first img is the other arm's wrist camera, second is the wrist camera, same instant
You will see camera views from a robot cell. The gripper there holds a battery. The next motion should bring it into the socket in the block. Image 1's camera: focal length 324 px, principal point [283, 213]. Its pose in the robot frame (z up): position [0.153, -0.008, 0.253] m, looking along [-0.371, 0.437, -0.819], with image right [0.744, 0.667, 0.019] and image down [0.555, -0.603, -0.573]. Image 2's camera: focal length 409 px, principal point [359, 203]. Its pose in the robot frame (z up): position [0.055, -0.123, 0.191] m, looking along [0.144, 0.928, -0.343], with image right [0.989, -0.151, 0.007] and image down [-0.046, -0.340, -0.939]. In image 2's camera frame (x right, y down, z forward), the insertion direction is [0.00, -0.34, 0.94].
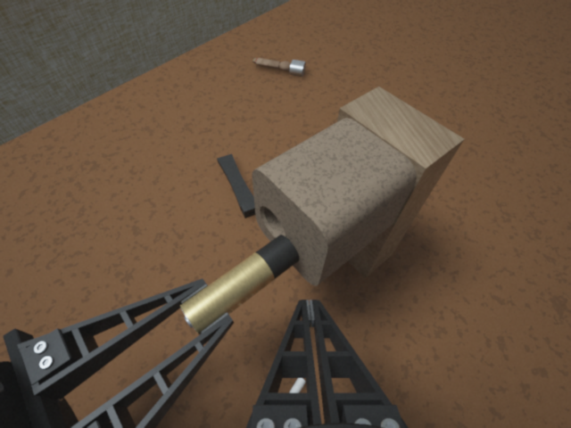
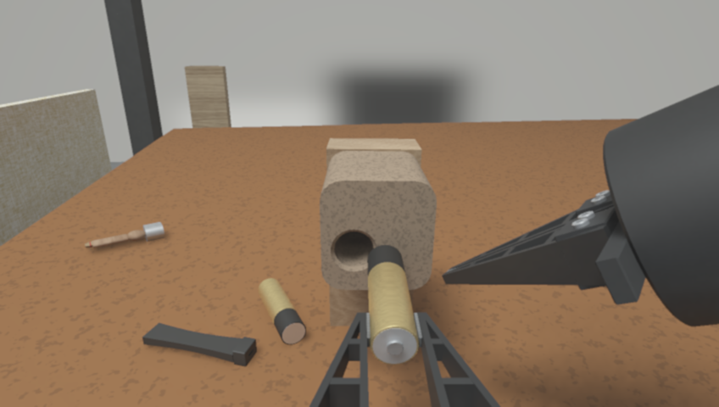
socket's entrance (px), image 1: [272, 224]
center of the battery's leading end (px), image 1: [289, 247]
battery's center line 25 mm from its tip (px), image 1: [254, 273]
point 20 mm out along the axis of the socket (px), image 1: [244, 243]
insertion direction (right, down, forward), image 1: [0.77, -0.51, 0.38]
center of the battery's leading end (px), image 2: [384, 260]
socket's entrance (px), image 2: [353, 250]
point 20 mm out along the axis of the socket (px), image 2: [353, 270]
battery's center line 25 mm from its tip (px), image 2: [387, 286]
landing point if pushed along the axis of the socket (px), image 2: [384, 259]
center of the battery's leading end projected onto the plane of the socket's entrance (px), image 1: [289, 247]
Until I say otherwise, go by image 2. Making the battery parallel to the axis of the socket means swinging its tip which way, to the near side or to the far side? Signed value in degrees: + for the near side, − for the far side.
-1
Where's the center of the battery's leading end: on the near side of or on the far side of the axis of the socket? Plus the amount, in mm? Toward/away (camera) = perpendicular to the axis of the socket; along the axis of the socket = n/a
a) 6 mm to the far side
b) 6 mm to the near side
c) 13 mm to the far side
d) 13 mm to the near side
a
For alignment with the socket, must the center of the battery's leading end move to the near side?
yes
